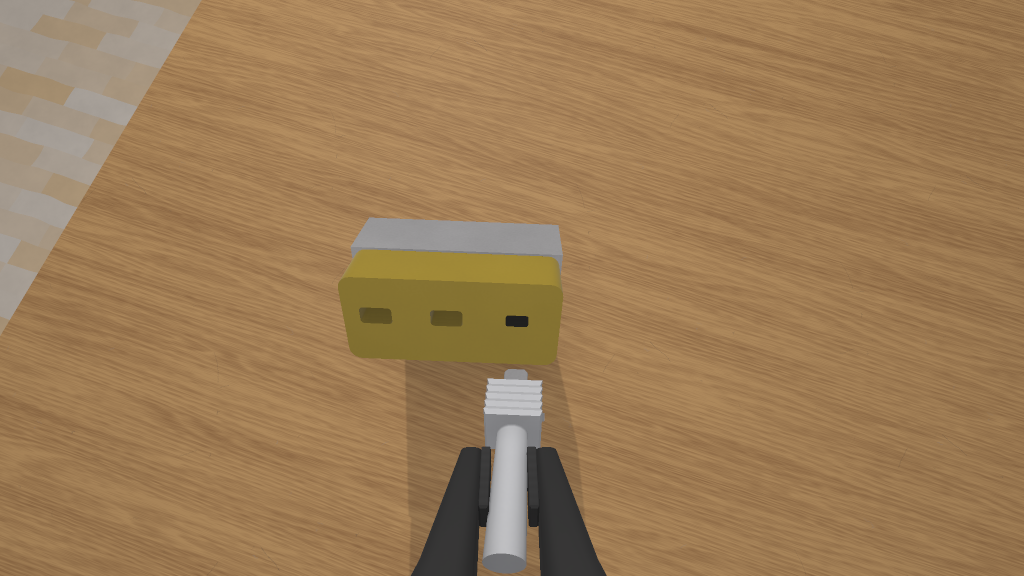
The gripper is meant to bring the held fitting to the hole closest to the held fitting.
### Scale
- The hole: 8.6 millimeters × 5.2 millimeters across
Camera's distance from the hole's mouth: 18.2 cm
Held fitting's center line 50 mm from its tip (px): (507, 516)
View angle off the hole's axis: 36.5°
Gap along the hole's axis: 28.2 mm
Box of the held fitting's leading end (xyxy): [507, 368, 525, 376]
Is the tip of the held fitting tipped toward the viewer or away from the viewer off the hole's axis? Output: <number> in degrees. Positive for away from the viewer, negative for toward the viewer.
-1.1
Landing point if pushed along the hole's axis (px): (516, 321)
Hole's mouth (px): (517, 321)
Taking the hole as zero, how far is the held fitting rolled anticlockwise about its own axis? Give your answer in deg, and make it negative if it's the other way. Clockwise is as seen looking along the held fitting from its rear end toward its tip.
1.9
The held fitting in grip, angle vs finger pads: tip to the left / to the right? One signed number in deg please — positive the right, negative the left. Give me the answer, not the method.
3.3
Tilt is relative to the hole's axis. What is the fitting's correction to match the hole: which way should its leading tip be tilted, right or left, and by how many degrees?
Left, 2.0 degrees
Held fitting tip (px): (516, 372)
